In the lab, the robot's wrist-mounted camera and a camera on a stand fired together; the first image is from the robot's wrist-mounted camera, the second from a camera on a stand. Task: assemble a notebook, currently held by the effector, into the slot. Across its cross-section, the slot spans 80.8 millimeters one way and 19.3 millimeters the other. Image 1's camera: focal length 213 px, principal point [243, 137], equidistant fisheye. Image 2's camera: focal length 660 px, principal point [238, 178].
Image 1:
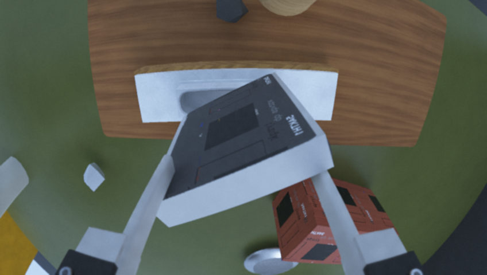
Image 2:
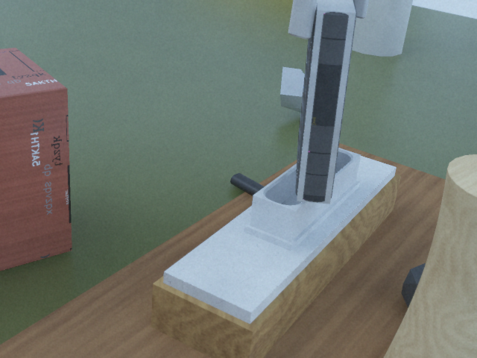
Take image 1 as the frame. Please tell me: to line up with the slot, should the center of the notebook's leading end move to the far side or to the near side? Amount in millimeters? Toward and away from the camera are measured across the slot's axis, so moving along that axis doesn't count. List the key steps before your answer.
Image 1: leading end at [232, 103], slot at [229, 102]
Image 2: leading end at [313, 166], slot at [311, 173]
Let g be the gap along the axis, d the offset away from image 1's camera, and s the offset to the right in image 1
s ≈ 2.3 mm
In image 1 it looks 0.0 mm out along the axis: 0.33 g + 0.94 d - 0.02 s = 0.0
In image 2 it looks 3.7 mm out along the axis: 0.9 g + 0.21 d - 0.39 s = 3.7
Solving: g = 5.6 mm, d = -1.9 mm
=> far side, 1.9 mm
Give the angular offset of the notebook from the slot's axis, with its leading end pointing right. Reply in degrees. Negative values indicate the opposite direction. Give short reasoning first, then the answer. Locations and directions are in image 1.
Leading end at [232, 103]
50 mm back along its center line: [233, 135]
If it were straight, that would be at [230, 132]
The difference has a component of 3.0 px right
At about 1.8 px/mm, that's 3.0 / 1.8 = 1.7 mm
Its rear end leans asin(1.7 / 50) = 2° that way, so its leading end points left
=> -2
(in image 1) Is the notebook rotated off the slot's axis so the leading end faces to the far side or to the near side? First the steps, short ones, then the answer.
Leading end at [232, 103]
50 mm back along its center line: [233, 135]
If it were straight, that would be at [230, 132]
The difference has a component of 2.1 px to the far side
At about 1.6 px/mm, that's 2.1 / 1.6 = 1.3 mm
Its rear end leans asin(1.3 / 50) = 1° that way, so its leading end points to the near side
=> near side
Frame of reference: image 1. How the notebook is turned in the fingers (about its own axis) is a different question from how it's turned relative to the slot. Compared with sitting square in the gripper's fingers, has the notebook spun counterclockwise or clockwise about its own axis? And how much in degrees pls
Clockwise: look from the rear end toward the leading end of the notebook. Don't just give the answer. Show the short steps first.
Across its leading end, its midline runs from [189, 124] to [279, 81]
Square in the fingers, that would run from [181, 104] to [283, 102]
So it's rolled about 26° counterclockwise
=> counterclockwise, 26 degrees
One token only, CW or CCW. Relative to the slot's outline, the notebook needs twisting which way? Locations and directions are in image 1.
CW
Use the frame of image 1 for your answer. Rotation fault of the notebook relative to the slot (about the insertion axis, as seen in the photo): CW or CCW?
CCW
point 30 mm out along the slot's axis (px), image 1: [227, 117]
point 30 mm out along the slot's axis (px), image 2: [319, 123]
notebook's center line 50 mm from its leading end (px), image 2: [323, 79]
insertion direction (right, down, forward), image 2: [-0.09, 0.88, 0.46]
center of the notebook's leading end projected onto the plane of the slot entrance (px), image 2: [311, 175]
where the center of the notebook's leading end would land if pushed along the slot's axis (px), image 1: [232, 100]
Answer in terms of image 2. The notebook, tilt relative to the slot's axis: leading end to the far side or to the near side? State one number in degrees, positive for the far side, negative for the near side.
1
